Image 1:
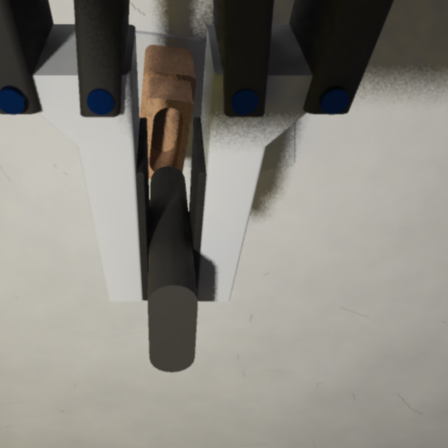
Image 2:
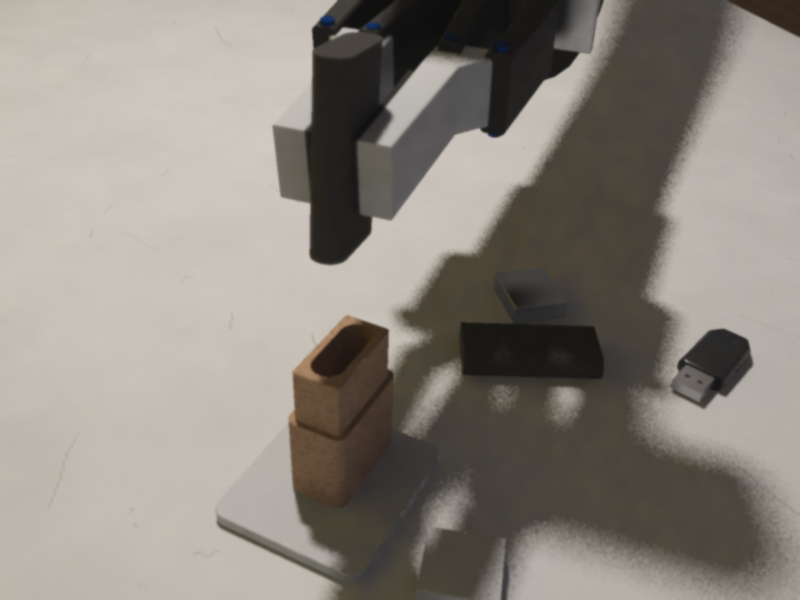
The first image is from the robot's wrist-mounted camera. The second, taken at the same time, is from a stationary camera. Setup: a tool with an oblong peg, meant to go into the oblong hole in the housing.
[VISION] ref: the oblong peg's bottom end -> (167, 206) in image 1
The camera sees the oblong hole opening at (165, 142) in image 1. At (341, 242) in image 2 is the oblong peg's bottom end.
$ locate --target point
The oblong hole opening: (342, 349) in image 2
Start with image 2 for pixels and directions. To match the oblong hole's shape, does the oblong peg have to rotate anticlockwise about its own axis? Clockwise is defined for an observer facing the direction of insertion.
no
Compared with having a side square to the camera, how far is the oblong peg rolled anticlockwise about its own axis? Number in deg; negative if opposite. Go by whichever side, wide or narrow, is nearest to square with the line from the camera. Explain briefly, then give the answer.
Across its tip, its midline runs from (323, 238) to (358, 247)
Square to the camera, that would run from (322, 242) to (360, 243)
So it's rolled about 23° clockwise
Final answer: -23
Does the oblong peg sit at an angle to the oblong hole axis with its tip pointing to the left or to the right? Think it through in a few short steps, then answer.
Tip at (341, 242)
50 mm back along its center line: (348, 60)
If it were straight, that would be at (339, 65)
The difference has a component of 8.8 px to the right
At about 4.16 px/mm, that's 8.8 / 4.16 = 2.1 mm
Its tail end leans asin(2.1 / 50) = 2° that way, so its tip points to the left
Final answer: left
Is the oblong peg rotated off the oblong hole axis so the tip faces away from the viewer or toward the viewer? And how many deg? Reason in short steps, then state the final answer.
If it were straight, the oblong peg would be seen about 58° from end-on
It's seen about 62° from end-on
Its tail end leans 62 - 58 = 4° away from the viewer, so its tip points toward the viewer
Final answer: toward, 4°
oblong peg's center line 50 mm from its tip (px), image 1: (172, 320)
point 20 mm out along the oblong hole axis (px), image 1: (166, 171)
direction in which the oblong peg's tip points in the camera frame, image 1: [-0.01, -0.61, 0.79]
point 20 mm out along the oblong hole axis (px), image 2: (341, 295)
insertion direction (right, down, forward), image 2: [-0.03, 0.81, 0.59]
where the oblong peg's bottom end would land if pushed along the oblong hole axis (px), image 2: (342, 351)
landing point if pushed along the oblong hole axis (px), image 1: (166, 144)
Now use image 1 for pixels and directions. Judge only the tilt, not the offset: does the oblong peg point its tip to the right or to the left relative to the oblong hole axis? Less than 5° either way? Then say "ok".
ok
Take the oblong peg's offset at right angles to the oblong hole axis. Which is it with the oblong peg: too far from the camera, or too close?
Too far from the camera, 0.8 mm.
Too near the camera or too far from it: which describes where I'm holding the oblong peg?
Too far from it.
